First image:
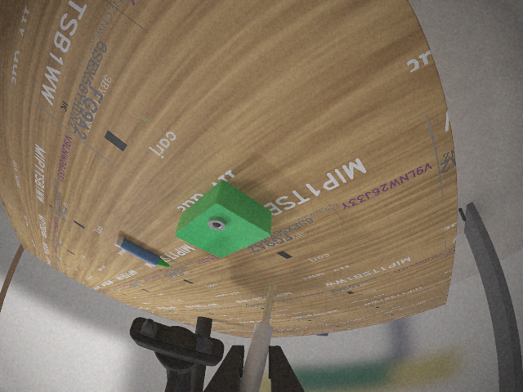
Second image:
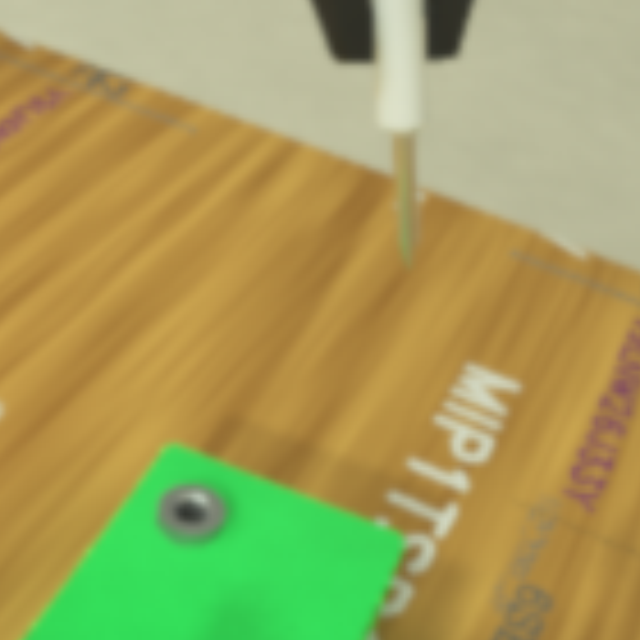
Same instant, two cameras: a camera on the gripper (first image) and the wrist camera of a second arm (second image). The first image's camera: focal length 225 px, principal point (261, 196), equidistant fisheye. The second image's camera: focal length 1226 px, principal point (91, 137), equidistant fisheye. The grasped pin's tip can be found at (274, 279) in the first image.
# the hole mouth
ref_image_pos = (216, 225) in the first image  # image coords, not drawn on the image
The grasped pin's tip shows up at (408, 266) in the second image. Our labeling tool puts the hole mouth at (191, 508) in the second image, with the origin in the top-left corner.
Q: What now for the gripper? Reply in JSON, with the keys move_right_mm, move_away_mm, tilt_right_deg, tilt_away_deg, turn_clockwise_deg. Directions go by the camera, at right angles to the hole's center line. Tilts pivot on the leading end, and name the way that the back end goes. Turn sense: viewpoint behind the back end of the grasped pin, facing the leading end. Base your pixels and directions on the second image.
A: {"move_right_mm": -30.2, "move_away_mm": -32.6, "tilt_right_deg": 14, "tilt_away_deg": -6, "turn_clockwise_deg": 0}
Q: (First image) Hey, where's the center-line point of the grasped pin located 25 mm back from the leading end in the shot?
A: (265, 318)
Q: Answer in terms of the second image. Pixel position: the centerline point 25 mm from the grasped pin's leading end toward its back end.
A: (404, 144)
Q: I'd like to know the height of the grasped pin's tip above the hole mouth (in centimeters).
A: 4.25
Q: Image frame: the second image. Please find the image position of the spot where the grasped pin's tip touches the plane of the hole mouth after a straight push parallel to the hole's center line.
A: (365, 426)
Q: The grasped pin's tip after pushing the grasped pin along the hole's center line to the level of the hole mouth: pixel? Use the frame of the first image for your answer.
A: (276, 219)
